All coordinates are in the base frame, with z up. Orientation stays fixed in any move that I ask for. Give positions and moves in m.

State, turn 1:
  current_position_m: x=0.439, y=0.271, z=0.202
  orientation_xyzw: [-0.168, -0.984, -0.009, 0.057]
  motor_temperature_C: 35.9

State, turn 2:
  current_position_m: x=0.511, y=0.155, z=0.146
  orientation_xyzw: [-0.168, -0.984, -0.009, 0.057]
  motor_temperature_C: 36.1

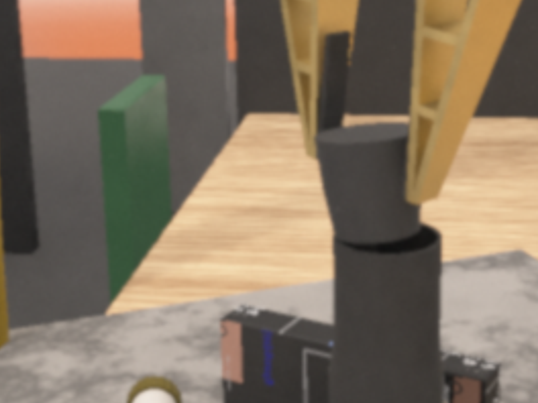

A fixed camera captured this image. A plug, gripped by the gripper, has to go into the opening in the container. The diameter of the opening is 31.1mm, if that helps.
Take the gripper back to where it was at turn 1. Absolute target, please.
x=0.439, y=0.271, z=0.202
